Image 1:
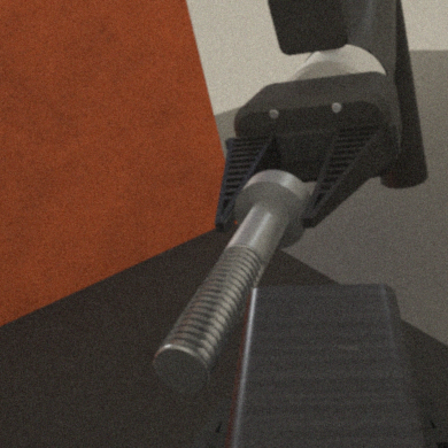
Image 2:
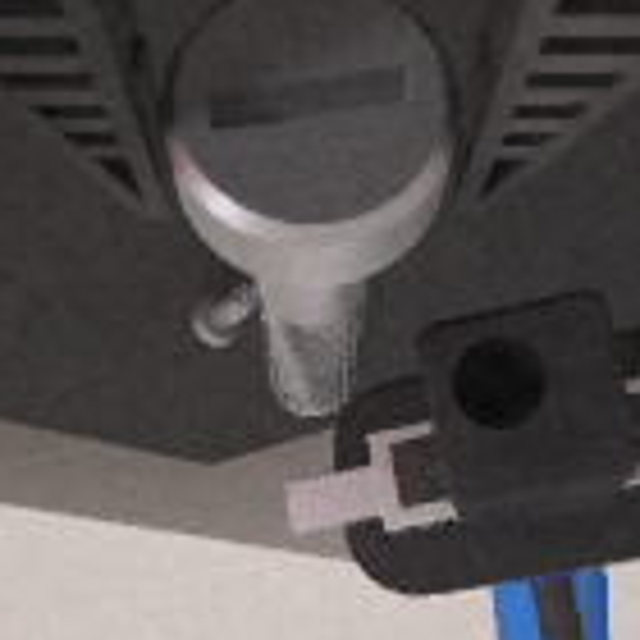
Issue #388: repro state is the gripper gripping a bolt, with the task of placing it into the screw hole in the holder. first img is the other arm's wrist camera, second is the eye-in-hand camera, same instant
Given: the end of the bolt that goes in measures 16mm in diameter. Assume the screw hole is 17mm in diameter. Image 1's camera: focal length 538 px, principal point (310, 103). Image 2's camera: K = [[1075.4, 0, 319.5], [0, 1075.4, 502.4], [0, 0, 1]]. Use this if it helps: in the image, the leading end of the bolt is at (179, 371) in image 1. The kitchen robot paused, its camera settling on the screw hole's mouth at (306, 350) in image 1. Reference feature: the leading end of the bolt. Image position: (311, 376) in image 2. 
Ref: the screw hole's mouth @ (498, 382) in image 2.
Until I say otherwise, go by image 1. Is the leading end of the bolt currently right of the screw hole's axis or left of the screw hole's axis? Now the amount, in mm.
31.2 mm left
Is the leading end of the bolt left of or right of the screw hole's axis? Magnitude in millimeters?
31.2 mm left
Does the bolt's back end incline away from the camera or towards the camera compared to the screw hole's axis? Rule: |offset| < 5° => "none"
none
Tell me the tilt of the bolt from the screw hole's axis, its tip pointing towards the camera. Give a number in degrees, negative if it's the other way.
2
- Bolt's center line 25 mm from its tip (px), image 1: (216, 308)
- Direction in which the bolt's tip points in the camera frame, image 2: [-0.01, 0.18, 0.98]
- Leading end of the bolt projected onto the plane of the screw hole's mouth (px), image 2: (313, 378)
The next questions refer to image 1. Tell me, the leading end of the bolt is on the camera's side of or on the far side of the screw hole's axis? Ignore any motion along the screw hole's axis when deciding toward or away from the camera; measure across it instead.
Far side
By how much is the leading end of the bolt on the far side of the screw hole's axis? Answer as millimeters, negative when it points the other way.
13.9
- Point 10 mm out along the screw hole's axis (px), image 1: (306, 320)
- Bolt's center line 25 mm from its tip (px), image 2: (311, 330)
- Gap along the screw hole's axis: 1.8 mm
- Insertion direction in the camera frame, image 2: [0.20, 0.08, 0.98]
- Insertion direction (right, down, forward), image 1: [0.00, 0.37, -0.93]
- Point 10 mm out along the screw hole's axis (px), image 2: (496, 371)
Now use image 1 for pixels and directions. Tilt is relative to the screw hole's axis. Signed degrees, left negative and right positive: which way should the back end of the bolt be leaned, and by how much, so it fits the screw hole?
-13°
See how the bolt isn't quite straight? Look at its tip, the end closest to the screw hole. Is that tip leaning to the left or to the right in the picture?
Left
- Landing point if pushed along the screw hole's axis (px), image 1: (178, 377)
